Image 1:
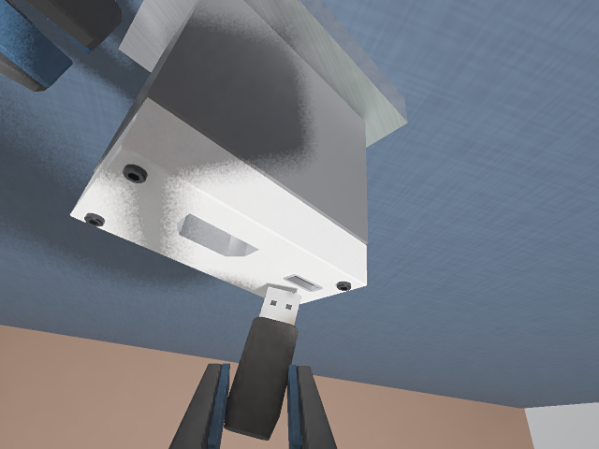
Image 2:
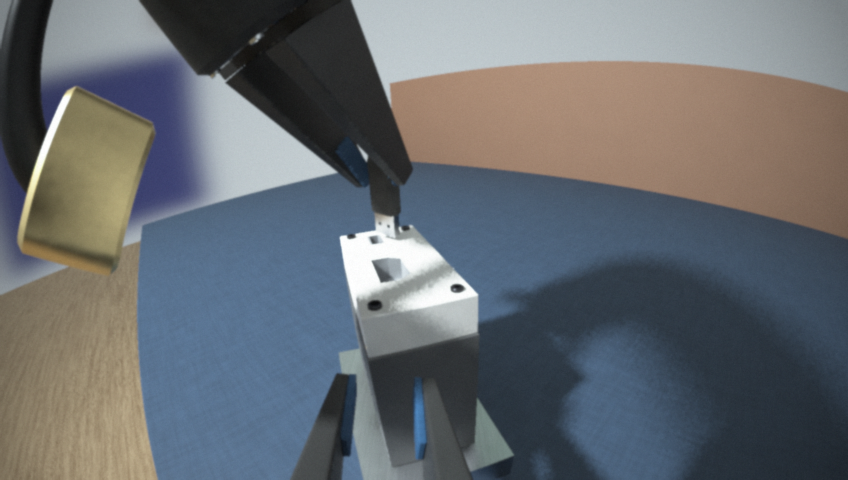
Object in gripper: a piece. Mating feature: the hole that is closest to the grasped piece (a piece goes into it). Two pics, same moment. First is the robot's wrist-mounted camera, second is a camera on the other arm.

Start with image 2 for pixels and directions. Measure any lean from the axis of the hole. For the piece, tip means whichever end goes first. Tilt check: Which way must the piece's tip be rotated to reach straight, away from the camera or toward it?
The tip must be rotated 10° toward the camera.
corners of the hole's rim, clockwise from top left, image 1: (285, 278), (295, 275), (320, 287), (310, 290)
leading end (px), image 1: (284, 293)
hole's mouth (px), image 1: (303, 283)
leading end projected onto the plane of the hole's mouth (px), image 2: (388, 239)
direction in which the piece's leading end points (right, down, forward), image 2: [0.02, 0.86, 0.51]
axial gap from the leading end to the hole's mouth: 0.32 cm
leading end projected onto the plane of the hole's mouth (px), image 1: (285, 285)
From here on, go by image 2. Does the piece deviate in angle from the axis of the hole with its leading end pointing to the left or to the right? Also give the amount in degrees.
1 degree left
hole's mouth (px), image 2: (375, 239)
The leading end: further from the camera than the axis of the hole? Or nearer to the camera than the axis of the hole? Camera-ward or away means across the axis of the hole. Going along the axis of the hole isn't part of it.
nearer
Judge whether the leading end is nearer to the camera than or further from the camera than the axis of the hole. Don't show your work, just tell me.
nearer
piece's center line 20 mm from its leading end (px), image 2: (385, 196)
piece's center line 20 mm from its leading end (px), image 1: (269, 348)
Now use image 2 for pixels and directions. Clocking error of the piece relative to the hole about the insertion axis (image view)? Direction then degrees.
CCW 38 deg
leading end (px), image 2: (388, 233)
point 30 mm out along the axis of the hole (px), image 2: (368, 181)
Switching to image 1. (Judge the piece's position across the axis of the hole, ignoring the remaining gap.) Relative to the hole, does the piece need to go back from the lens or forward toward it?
Forward toward the lens, 3.1 mm.
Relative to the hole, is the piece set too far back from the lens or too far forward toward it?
Too far back from the lens, 3.1 mm.
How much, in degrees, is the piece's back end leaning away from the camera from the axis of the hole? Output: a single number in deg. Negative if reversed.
-7
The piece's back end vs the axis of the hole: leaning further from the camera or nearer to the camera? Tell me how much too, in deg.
7 degrees nearer
